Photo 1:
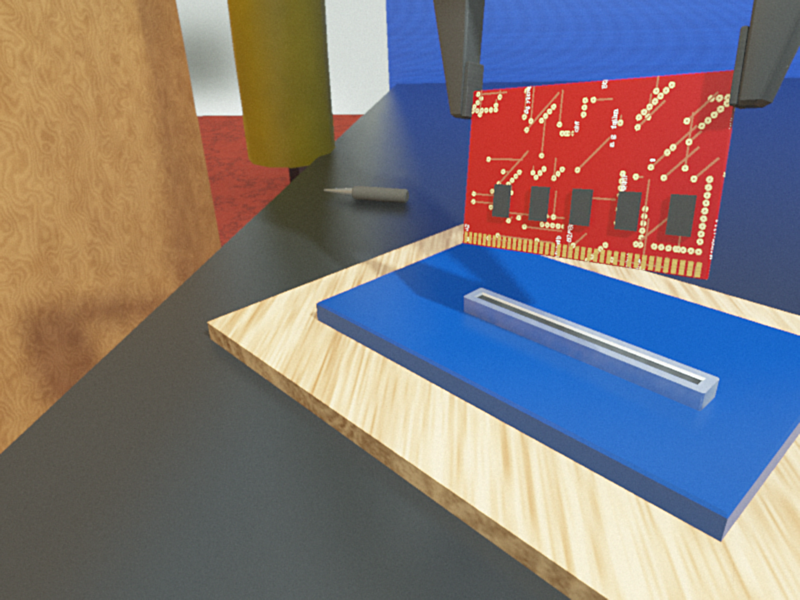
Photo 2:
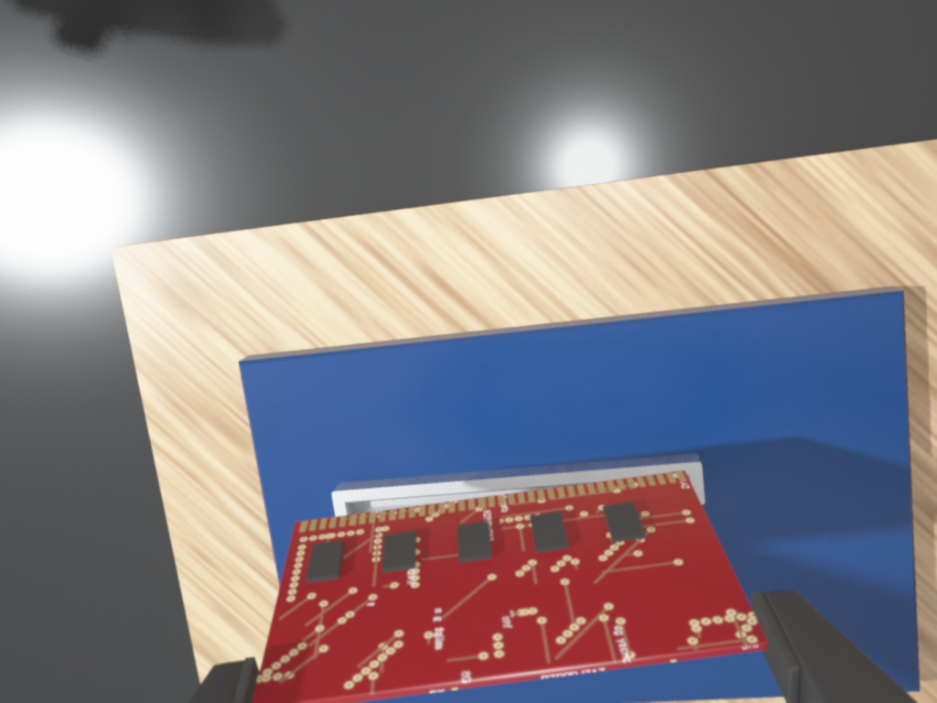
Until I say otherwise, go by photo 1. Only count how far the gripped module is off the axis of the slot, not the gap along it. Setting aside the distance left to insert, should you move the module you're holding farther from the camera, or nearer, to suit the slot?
Farther
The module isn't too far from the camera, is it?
No, it isn't.
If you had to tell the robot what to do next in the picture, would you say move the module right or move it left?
I'd say move it right.
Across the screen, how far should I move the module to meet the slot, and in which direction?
4.9 mm to the right
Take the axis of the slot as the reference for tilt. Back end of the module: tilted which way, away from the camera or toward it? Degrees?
Away from the camera, 16°
